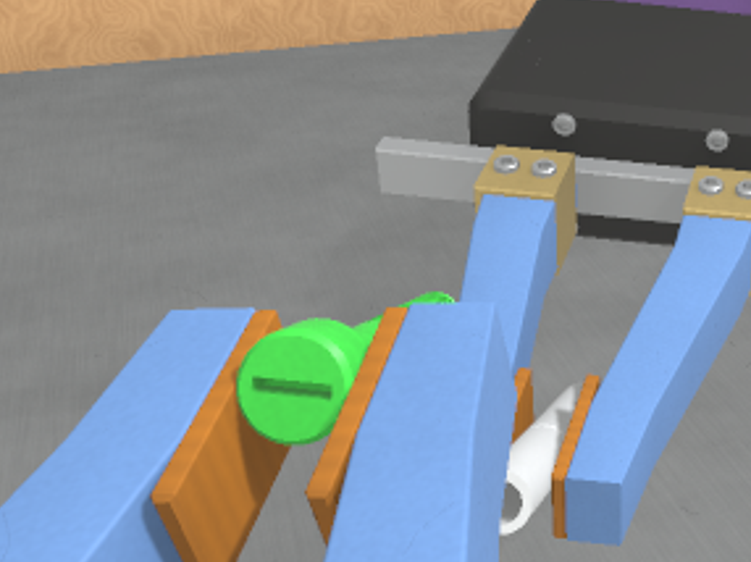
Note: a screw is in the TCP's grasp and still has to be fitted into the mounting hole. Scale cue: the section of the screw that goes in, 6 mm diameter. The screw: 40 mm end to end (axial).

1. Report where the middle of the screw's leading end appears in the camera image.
(436, 314)

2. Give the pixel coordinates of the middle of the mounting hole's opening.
(500, 502)

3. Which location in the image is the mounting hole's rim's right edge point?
(522, 502)

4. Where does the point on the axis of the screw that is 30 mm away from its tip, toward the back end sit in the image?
(336, 365)

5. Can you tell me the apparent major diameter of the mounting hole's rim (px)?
44 px

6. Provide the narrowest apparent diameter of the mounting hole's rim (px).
44 px

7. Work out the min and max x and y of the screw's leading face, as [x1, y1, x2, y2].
[414, 291, 459, 336]

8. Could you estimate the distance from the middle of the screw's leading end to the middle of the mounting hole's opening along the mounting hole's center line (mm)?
27 mm

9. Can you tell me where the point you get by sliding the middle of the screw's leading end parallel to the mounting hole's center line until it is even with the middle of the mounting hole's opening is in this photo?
(498, 281)

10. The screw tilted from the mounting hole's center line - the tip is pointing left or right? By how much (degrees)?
right, 0.7°

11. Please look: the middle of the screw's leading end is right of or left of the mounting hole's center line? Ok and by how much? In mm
0 mm

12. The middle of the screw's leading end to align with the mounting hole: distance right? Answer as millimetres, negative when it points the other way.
0

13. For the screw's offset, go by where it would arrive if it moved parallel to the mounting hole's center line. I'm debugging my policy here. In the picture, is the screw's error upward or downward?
Upward

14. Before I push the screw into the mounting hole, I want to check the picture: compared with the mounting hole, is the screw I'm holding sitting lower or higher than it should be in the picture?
higher

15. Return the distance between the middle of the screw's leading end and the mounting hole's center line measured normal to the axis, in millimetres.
33 mm
